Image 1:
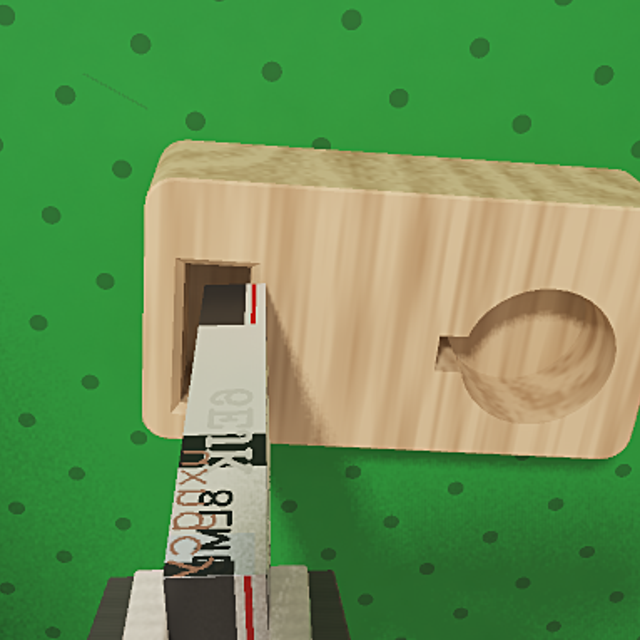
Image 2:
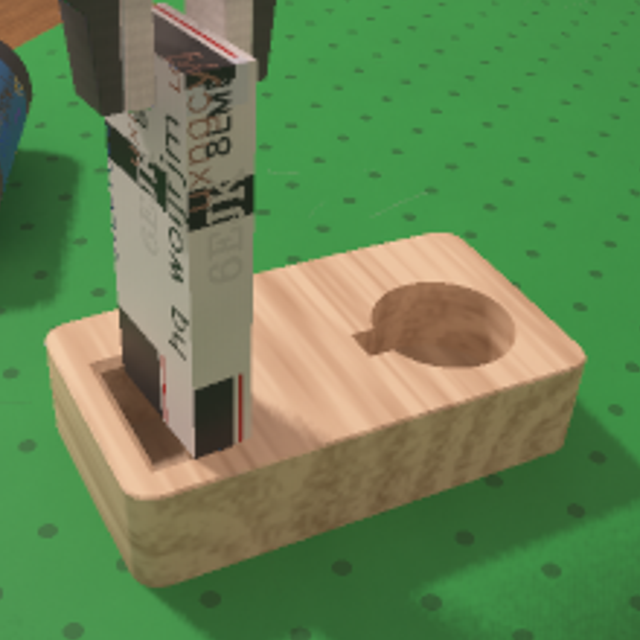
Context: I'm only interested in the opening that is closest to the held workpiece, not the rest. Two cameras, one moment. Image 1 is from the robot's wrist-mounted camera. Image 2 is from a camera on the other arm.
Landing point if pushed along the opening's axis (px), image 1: (238, 352)
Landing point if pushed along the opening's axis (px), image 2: (184, 403)
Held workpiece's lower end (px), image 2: (184, 402)
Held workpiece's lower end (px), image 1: (238, 352)
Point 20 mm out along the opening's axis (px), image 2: (152, 328)
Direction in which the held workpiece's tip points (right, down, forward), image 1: [-0.03, -0.39, 0.92]
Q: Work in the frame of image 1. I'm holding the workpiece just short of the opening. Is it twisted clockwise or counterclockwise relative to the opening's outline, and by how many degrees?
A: Counterclockwise, 5.4 degrees.
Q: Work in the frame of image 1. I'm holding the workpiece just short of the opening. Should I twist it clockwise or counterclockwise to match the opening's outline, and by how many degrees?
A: Clockwise, 5.4 degrees.
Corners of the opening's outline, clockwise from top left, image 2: (99, 366), (158, 349), (221, 444), (155, 464)
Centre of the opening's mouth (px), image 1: (214, 341)
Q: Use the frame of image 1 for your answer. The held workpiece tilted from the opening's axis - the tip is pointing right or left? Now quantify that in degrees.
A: 0.0°
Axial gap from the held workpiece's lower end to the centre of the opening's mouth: 0.2 mm
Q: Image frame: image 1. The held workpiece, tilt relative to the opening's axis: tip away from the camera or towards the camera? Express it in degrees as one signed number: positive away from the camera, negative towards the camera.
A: 0.1
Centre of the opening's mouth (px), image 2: (157, 403)
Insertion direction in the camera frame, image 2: [-0.04, 0.69, 0.72]
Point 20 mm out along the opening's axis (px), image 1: (209, 391)
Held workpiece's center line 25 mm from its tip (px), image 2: (181, 308)
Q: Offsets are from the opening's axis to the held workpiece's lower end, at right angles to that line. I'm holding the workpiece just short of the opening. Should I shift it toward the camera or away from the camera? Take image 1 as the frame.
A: I should shift it toward the camera.
